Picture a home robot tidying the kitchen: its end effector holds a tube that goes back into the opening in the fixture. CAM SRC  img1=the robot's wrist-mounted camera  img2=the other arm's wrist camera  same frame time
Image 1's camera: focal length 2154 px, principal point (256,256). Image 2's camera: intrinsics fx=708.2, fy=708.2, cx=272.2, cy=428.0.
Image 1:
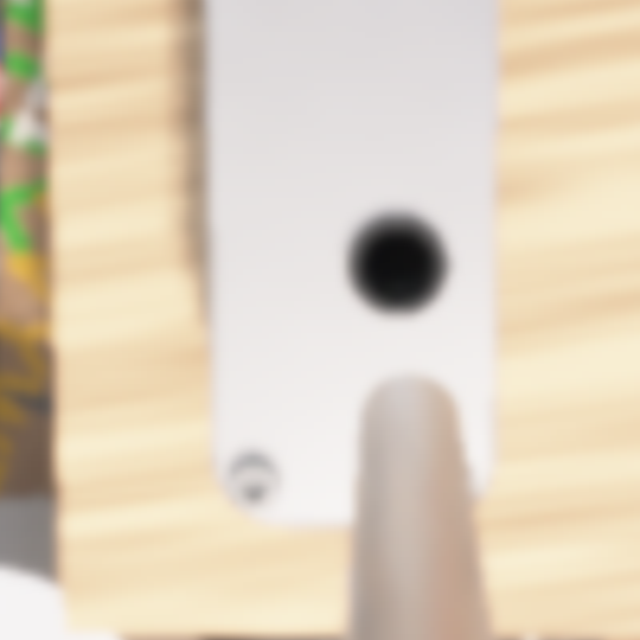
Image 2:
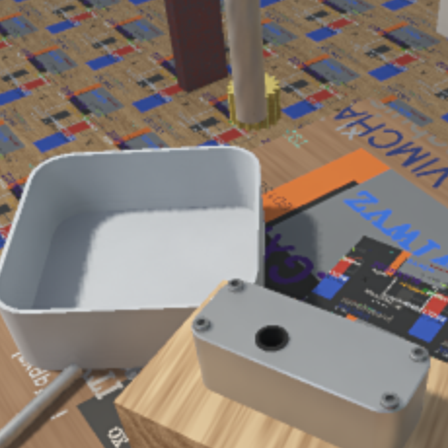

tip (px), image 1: (409,423)
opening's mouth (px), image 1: (397,266)
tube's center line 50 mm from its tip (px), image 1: (417,612)
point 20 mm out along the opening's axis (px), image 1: (398,292)
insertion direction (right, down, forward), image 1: [0.06, -0.14, 0.99]
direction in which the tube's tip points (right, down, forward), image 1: [0.06, -0.14, 0.99]
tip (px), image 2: (251,115)
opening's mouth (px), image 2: (271,337)
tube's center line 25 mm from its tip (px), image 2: (243,18)
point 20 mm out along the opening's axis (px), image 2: (268,297)
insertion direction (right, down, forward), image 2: [0.06, 0.59, 0.81]
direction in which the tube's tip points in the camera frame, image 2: [0.06, 0.59, 0.81]
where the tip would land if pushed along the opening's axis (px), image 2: (270,338)
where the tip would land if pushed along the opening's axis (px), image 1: (403,266)
